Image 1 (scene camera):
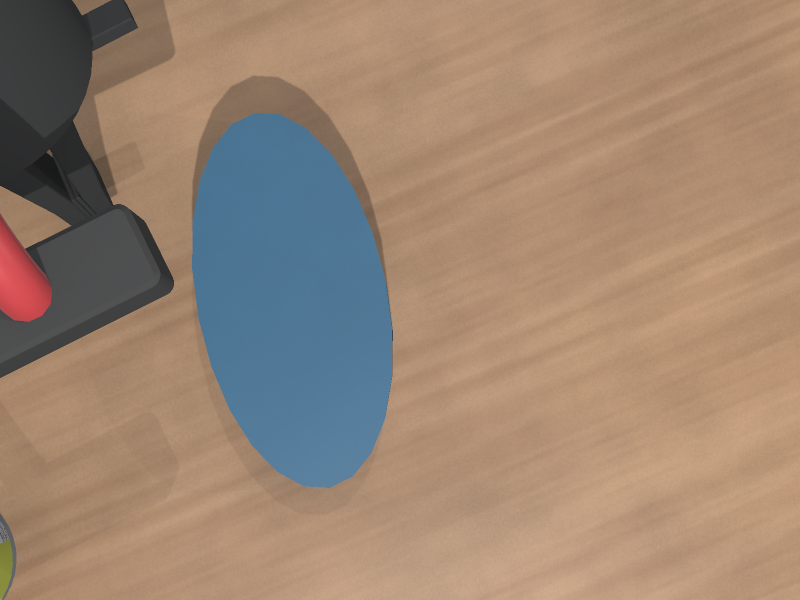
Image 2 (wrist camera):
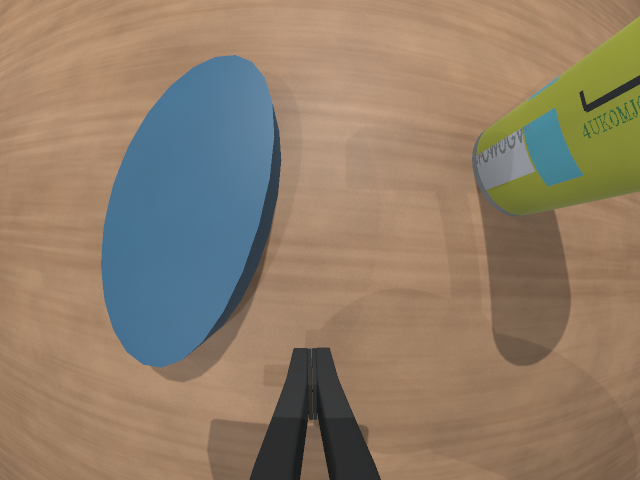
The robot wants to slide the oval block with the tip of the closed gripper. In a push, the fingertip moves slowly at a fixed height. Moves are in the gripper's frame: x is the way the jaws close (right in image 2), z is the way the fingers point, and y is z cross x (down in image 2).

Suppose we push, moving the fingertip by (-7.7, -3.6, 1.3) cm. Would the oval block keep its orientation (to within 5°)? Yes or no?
No

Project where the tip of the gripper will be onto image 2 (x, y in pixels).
(144, 278)

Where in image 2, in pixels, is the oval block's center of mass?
(191, 208)

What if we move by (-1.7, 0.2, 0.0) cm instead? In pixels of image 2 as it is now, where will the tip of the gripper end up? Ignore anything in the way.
(272, 370)
